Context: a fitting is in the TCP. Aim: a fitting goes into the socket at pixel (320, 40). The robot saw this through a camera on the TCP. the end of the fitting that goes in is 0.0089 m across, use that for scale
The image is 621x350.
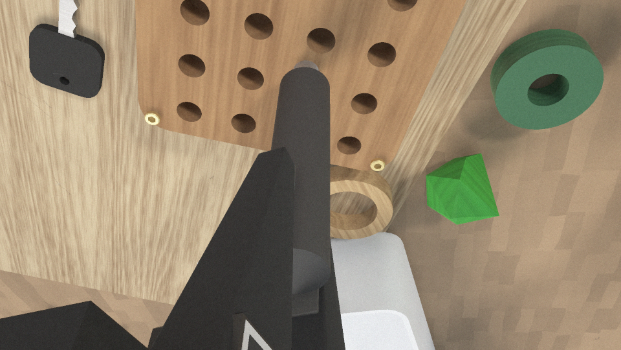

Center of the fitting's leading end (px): (306, 71)
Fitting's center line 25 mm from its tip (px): (303, 115)
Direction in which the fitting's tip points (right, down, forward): [0.03, -0.69, 0.73]
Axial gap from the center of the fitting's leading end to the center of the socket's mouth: 1 mm
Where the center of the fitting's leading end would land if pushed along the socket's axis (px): (306, 70)
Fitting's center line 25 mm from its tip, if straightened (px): (299, 116)
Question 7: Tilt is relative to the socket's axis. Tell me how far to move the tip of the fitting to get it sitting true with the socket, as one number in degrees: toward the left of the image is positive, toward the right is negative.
-2°
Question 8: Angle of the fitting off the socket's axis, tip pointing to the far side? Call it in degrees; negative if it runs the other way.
2
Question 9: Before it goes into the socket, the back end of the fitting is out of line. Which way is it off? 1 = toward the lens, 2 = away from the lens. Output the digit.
1
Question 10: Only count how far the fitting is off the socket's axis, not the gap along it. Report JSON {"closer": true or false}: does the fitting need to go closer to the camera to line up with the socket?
{"closer": true}
